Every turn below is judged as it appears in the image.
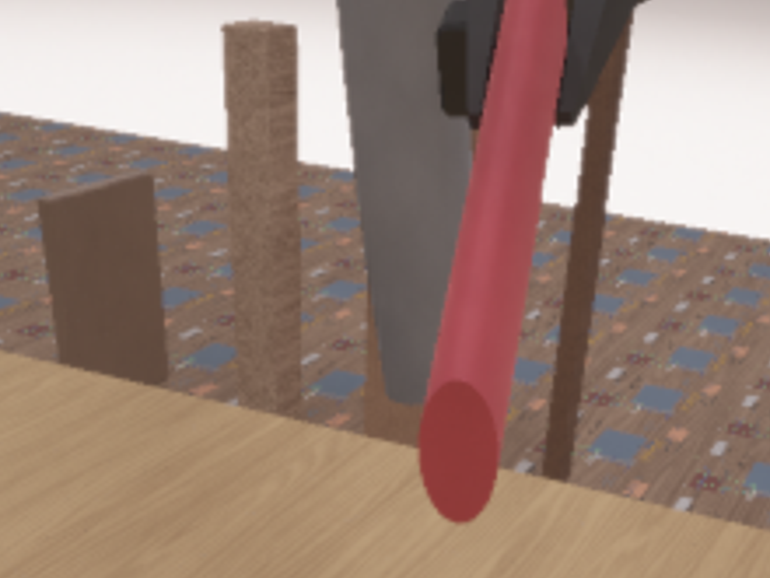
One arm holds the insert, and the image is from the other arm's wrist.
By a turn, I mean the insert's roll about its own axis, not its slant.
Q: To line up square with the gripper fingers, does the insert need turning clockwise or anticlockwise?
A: anticlockwise
